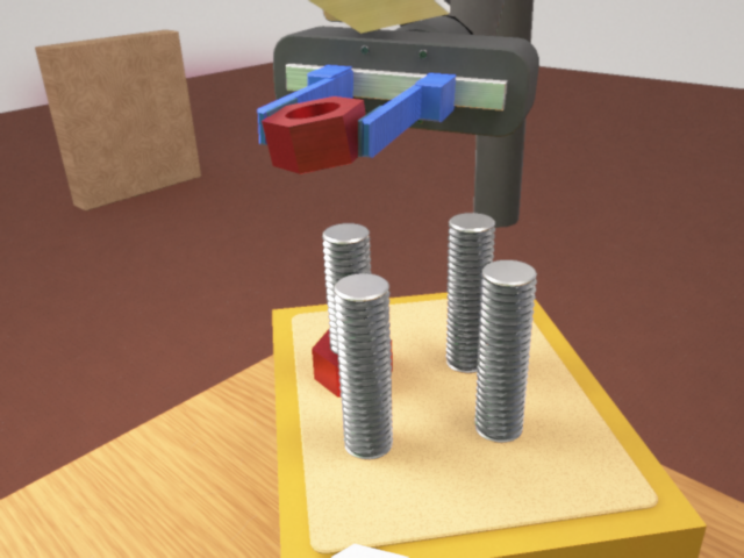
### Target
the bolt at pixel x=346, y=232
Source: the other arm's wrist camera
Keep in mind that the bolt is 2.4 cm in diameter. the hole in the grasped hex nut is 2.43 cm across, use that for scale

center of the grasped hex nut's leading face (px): (322, 156)
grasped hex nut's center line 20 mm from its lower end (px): (312, 111)
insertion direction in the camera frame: [0.03, 0.89, 0.46]
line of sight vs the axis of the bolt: 67 degrees
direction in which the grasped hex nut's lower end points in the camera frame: [0.17, 0.87, 0.47]
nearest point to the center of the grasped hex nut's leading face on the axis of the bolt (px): (341, 142)
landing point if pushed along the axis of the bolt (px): (328, 249)

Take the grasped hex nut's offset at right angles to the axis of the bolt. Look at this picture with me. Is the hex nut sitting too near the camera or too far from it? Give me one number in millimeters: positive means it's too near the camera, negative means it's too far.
+20.0 mm

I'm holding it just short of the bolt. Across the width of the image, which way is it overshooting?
To the left.

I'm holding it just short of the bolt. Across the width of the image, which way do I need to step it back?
To the right.
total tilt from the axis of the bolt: 8 degrees
